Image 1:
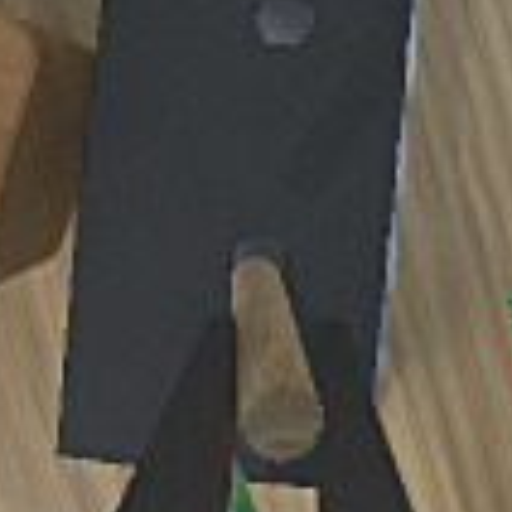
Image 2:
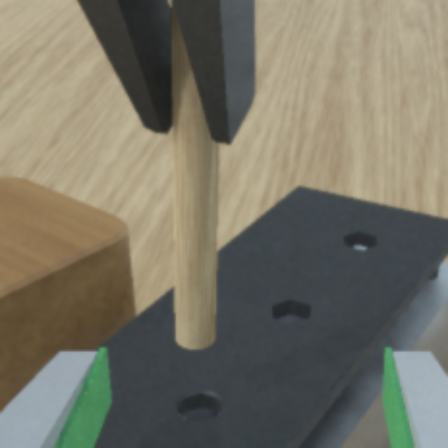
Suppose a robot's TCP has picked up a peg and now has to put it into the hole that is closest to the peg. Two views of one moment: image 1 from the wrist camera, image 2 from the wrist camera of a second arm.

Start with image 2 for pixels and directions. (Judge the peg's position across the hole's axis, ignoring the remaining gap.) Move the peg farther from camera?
Yes
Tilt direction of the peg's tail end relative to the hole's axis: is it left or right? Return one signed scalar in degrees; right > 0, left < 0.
3
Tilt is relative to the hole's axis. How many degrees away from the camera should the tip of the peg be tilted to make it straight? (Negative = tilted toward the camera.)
-6°
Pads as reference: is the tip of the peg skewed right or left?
left
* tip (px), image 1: (256, 281)
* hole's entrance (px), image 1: (258, 259)
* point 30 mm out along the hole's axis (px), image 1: (243, 293)
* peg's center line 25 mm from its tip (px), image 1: (265, 334)
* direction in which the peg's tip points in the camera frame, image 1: [-0.09, 0.08, 0.99]
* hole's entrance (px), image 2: (200, 405)
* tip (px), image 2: (195, 337)
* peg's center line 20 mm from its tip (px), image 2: (195, 216)
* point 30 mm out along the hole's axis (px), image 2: (190, 228)
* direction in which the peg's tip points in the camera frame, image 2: [-0.07, 0.77, 0.64]
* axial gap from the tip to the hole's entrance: 13 mm
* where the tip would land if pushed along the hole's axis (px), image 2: (199, 409)
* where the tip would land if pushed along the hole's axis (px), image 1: (262, 268)
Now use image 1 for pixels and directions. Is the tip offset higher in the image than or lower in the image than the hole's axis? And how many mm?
1 mm lower
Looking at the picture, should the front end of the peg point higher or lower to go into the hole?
lower
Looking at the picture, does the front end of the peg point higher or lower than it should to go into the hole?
higher
